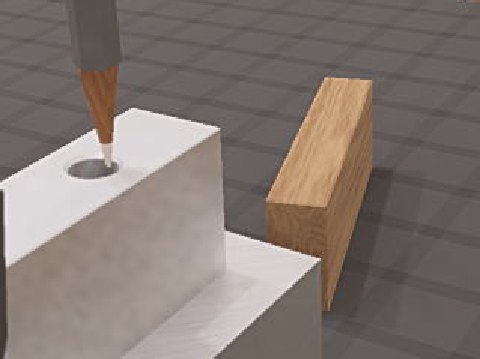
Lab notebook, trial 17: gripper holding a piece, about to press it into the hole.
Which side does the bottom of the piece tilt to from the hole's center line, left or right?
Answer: right
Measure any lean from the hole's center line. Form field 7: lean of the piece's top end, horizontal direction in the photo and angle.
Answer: Left, 2°
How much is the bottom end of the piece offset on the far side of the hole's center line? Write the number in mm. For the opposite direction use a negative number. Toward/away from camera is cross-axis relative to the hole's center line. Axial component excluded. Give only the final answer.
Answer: -1.0
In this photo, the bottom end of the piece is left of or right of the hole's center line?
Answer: right
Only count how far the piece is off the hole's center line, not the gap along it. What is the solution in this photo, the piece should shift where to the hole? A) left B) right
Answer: A
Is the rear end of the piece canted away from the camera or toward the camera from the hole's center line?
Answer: toward
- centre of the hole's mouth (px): (93, 165)
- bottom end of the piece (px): (109, 165)
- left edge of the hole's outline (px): (66, 167)
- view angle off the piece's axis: 61°
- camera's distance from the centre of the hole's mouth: 22.7 cm
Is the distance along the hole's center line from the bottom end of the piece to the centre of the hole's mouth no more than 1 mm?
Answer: yes
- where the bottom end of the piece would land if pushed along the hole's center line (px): (109, 166)
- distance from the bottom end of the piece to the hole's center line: 3.4 mm
